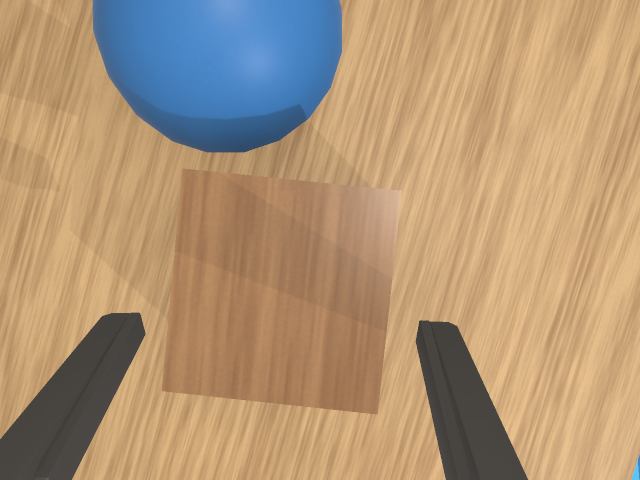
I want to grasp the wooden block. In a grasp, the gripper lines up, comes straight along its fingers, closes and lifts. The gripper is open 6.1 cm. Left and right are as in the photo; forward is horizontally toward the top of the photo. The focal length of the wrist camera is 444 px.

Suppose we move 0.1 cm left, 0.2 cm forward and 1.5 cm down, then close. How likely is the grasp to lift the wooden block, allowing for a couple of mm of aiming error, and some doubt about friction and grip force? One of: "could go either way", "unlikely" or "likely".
likely

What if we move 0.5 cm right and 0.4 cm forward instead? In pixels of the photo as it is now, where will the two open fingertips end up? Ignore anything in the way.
(166, 306) and (440, 314)
